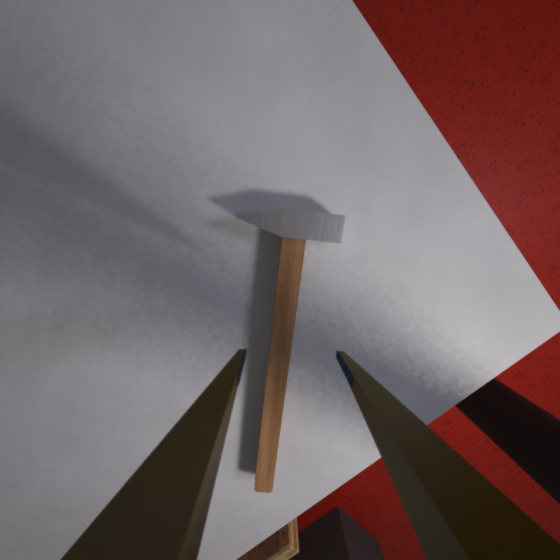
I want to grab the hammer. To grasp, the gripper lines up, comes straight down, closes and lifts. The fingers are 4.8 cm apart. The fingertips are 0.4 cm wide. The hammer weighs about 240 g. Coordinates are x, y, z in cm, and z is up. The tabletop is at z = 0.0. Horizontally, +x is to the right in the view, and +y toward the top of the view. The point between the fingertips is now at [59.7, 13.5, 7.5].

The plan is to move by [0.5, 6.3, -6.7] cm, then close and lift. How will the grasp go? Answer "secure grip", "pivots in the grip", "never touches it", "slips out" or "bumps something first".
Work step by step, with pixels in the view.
Open fingertips: [262, 233] and [322, 235]
Their height above the table: 0.7 cm
Way in: a finger hits the hammer at [327, 232].
Answer: bumps something first
